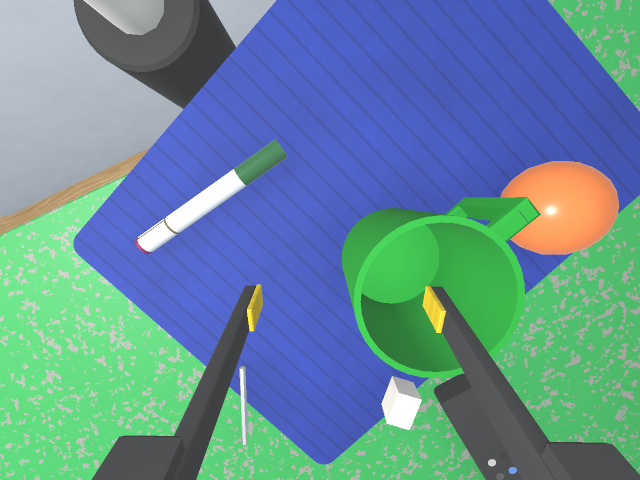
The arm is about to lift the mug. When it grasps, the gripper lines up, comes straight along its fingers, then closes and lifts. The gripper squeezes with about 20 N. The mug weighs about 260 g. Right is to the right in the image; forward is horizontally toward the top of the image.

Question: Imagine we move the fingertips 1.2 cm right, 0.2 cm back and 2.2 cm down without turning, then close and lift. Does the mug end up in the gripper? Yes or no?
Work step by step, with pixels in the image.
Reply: Open fingertips: (290, 285) and (431, 286)
Their height above the table: 7.0 cm
Way in: clear.
The fingers overlap it by 3.3 cm from their tips.
Width at the pads: 0.5 cm
Once gripped, the pads press on it about 10° from head-on.
Weight: about 260 g
Center of mass: (412, 265)
The pads can hold that.
Answer: Yes

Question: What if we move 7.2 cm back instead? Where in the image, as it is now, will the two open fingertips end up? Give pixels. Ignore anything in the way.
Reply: (266, 415) and (417, 417)

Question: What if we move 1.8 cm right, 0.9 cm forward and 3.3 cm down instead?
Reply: (300, 263) and (434, 264)

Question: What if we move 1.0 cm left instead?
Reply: (244, 294) and (405, 295)

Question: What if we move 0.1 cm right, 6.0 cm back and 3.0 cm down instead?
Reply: (276, 364) and (404, 366)
